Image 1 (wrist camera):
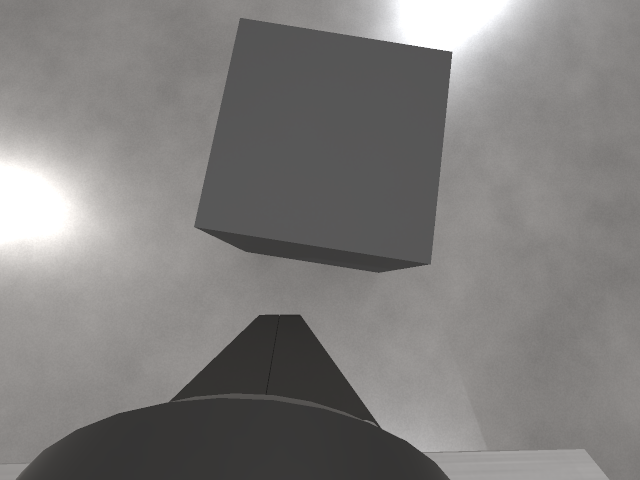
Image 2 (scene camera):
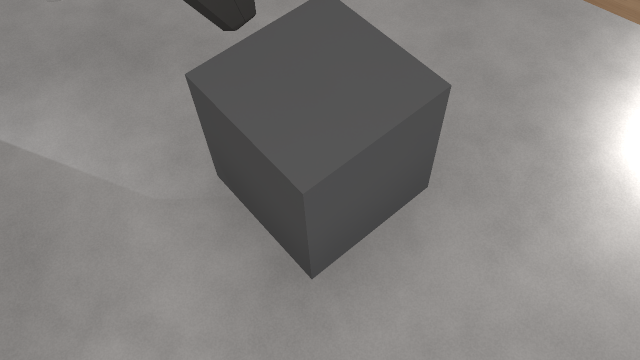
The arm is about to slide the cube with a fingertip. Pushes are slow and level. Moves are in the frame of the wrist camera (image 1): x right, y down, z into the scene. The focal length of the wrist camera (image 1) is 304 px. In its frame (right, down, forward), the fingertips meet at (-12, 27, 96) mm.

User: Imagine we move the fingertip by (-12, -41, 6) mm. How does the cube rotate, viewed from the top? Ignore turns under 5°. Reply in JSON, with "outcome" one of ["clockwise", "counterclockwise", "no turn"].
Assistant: {"outcome": "clockwise"}
